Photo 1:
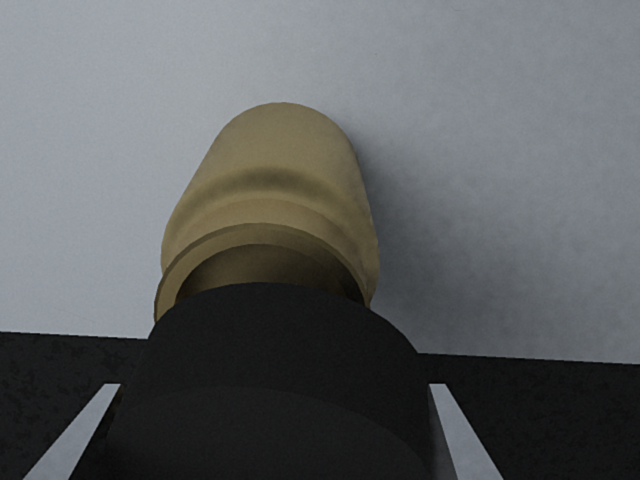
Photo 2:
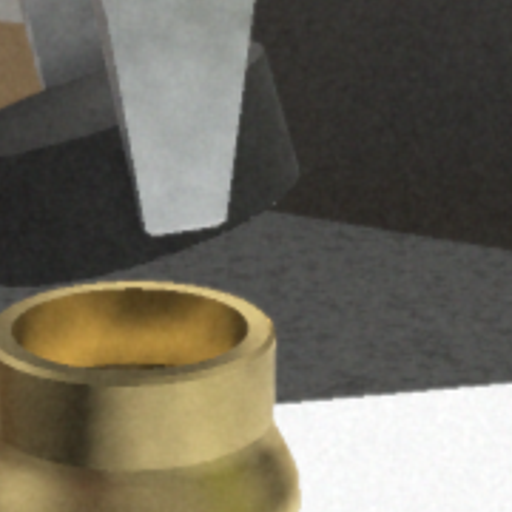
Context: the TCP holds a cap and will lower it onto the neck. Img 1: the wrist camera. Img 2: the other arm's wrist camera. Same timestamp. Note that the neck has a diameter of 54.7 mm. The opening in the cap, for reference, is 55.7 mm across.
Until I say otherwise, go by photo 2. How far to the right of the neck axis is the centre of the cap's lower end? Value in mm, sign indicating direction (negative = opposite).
1.8
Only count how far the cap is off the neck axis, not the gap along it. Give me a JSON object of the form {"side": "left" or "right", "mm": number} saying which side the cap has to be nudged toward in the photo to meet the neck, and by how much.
{"side": "left", "mm": 1.8}
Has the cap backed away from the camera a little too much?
No
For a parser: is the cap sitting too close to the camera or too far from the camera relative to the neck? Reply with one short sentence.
It is too close to the camera.
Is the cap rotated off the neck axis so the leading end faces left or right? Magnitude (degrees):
Right, 17°
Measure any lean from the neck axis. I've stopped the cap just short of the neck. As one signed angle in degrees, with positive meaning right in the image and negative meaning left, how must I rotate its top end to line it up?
17°
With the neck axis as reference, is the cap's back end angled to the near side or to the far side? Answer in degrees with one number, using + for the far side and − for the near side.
2
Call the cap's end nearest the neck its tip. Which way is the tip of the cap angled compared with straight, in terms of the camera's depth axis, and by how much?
Toward the camera, 2°
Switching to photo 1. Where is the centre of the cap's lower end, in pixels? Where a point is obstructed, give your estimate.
(284, 381)
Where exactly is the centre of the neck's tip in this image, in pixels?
(262, 324)
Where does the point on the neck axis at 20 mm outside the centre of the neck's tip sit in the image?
(255, 374)
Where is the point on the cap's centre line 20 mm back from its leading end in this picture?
(269, 468)
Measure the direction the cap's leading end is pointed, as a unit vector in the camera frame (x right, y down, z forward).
[0.10, -0.65, 0.76]
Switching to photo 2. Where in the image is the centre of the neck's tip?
(130, 326)
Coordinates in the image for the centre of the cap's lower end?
(138, 219)
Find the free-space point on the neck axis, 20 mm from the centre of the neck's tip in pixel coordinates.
(129, 224)
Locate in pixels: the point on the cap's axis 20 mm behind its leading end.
(104, 115)
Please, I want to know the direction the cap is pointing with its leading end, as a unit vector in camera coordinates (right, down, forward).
[0.30, 0.90, 0.31]
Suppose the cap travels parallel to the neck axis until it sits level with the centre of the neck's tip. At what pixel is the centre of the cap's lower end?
(140, 337)
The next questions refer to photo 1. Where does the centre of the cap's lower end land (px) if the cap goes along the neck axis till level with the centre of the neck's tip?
(288, 324)
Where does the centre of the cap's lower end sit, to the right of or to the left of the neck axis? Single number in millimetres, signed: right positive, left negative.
6.4
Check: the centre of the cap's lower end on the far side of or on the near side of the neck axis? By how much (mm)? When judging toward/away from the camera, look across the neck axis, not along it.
Near side, 0.9 mm
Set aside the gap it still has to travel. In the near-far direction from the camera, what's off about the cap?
It's too near the camera.
